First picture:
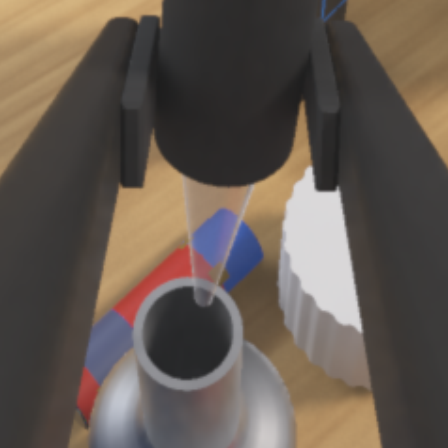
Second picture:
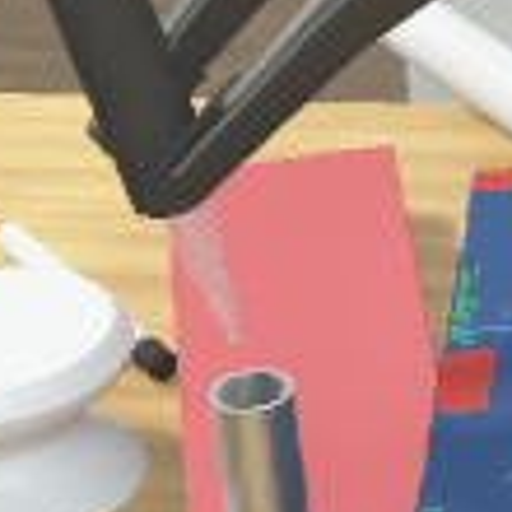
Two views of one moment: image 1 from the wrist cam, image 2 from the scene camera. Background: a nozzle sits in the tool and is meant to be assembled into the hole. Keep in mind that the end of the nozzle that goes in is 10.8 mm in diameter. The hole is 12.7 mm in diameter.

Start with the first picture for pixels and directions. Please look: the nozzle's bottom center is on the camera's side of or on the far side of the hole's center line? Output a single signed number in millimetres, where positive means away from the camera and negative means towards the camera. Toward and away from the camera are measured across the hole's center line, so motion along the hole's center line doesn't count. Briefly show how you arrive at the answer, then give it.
The first picture: bottom at [203, 299], hole at [187, 331]
The second picture: bottom at [236, 337], hole at [251, 390]
Let g be the gap along the axis, d the offset away from the first picture's camera, and s the offset to the right in the first picture
s ≈ 2.2 mm
In the first picture it looks 3.7 mm out along the axis: 0.36 g + 0.93 d - 0.02 s = 3.7
In the second picture it looks 9.7 mm out along the axis: 0.87 g - 0.28 d + 0.41 s = 9.7
Solving: g = 10.1 mm, d = 0.1 mm
So: +0.1
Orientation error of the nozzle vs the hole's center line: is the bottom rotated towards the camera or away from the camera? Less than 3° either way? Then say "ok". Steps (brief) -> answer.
If it were straight, the nozzle would be seen about 23° from end-on
It's seen about 34° from end-on
Its top leans 34 - 23 = 11° away from the camera, so its bottom points towards the camera
So: towards
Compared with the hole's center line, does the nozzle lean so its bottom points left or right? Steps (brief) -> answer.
Bottom at [203, 299]
30 mm back along its center line: [222, 143]
If it were straight, that would be at [201, 187]
The difference has a component of 23.6 px right
At about 8.68 px/mm, that's 23.6 / 8.68 = 2.7 mm
Its top leans asin(2.7 / 30) = 5° that way, so its bottom points left
So: left
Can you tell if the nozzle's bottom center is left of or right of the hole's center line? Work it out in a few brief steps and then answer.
Bottom at [203, 299], hole at [187, 331]
Gap along the axis ≈ 10.1 mm
Pushed straight in, it lands at [204, 330]
Its miss has a component of 16.2 px right
Scale that way ≈ 7.23 px/mm
Offset = 16.2 / 7.23 = 2.2 mm
So: right
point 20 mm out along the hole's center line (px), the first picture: [184, 267]
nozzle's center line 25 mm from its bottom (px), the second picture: [190, 224]
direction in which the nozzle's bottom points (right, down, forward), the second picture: [0.28, 0.85, 0.44]
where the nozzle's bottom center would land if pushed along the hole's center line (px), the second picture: [243, 386]
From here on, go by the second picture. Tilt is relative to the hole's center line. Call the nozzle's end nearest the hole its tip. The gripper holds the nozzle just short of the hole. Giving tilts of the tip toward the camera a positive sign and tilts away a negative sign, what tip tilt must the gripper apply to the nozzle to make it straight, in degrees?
+2°
